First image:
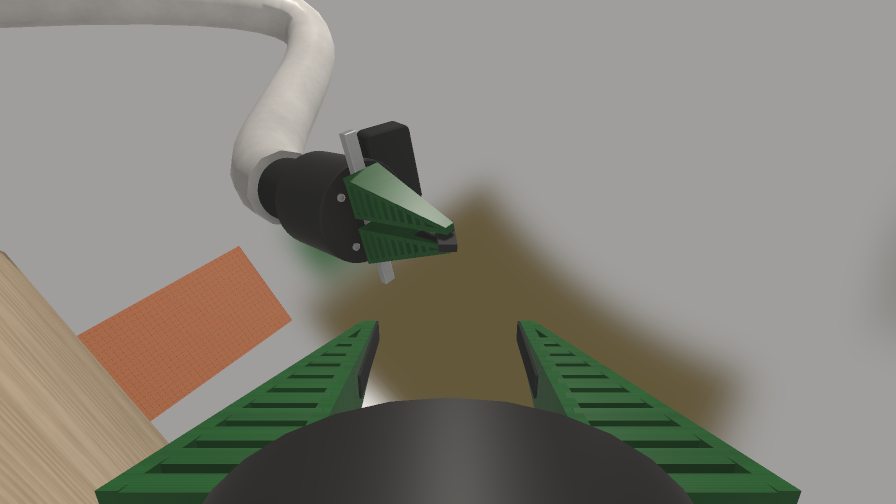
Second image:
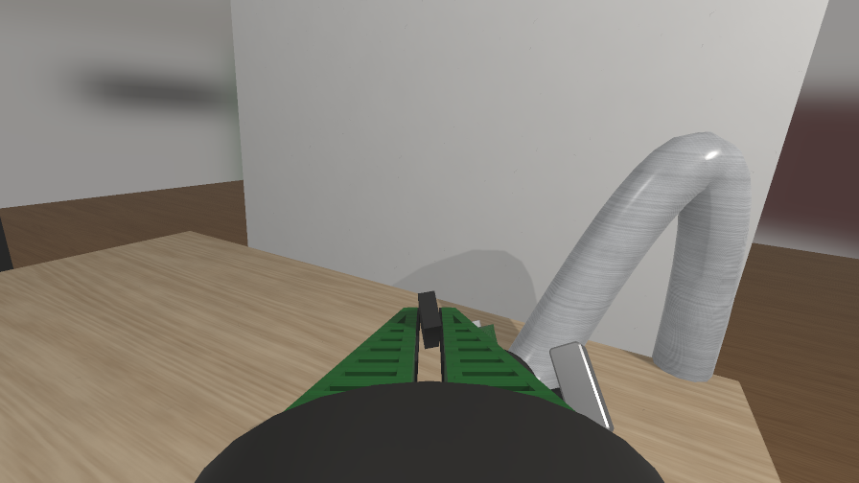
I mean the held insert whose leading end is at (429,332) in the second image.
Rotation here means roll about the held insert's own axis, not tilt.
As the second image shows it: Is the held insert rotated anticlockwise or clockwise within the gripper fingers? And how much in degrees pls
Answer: Anticlockwise, 10.4 degrees
